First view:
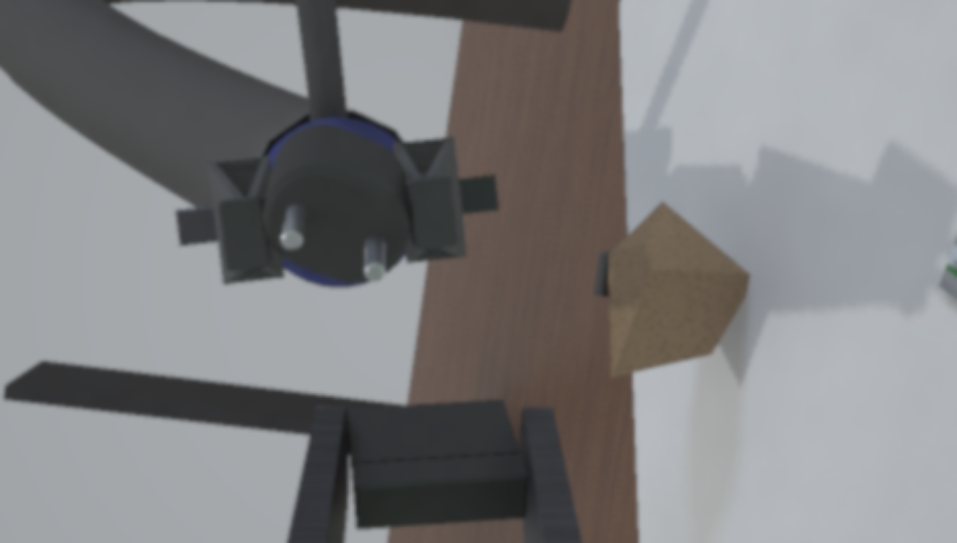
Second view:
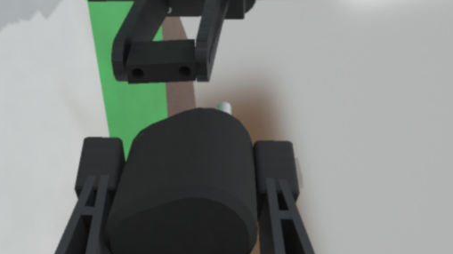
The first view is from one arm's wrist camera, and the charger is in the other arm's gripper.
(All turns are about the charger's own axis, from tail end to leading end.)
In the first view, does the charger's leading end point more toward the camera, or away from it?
toward

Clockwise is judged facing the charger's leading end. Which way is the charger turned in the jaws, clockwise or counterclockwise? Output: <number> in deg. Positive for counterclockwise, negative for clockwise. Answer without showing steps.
-28

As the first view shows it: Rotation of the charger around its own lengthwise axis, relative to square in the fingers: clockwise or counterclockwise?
clockwise
